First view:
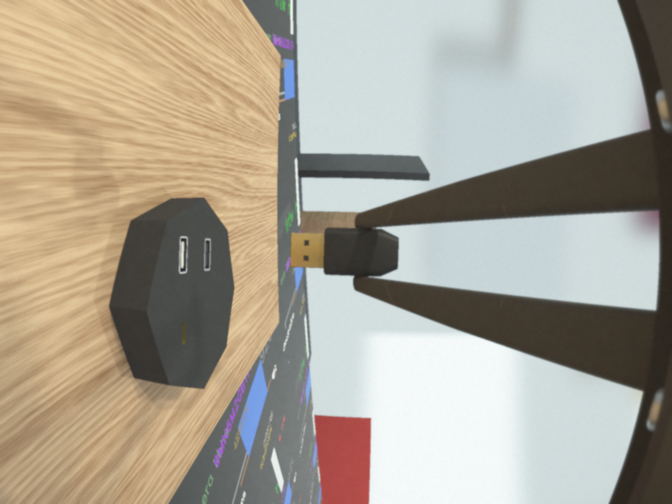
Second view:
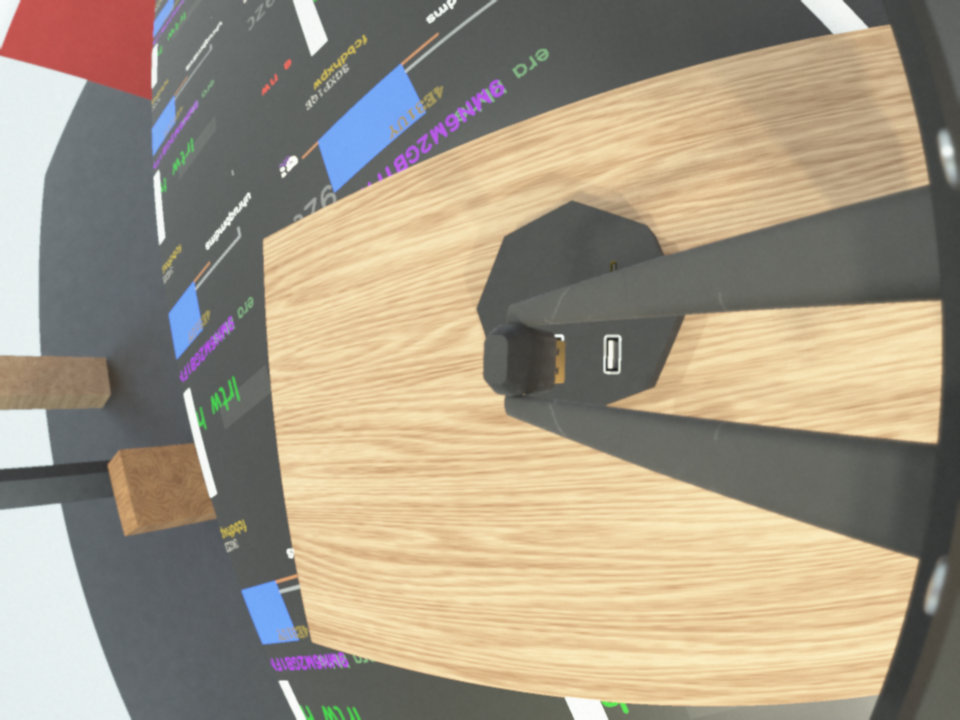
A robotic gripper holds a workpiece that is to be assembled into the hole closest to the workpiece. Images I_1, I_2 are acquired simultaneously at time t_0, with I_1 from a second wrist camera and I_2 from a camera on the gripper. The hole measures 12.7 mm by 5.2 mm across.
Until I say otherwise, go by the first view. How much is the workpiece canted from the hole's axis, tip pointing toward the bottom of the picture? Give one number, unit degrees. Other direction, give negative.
0.0
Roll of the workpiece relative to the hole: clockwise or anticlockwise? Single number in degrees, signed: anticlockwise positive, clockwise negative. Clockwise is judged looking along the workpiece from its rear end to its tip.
0.0
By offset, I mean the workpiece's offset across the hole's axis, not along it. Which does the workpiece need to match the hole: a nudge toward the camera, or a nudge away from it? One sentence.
It needs a nudge toward the camera.
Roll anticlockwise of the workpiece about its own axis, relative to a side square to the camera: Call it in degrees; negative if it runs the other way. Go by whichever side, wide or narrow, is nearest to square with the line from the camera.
0.0
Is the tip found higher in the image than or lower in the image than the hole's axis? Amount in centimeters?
0.32 cm higher
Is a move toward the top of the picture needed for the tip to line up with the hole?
No
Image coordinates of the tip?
(291, 250)
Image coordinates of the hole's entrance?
(183, 254)
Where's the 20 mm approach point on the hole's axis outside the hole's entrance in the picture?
(232, 256)
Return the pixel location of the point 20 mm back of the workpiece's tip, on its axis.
(347, 251)
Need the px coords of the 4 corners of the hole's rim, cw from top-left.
(180, 237), (187, 237), (186, 271), (179, 272)
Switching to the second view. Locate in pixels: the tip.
(557, 361)
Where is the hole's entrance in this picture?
(612, 354)
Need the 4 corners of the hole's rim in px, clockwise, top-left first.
(605, 336), (619, 336), (618, 372), (604, 372)
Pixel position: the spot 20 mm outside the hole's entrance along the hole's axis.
(595, 352)
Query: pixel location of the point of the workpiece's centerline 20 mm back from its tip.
(528, 360)
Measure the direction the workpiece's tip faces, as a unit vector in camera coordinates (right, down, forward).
[0.51, 0.02, 0.86]
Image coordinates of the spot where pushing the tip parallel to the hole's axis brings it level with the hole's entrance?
(599, 362)
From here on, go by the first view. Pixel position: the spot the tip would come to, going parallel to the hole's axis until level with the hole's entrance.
(189, 246)
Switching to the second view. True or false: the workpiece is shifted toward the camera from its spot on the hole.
False
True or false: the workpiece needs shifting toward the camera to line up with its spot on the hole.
True
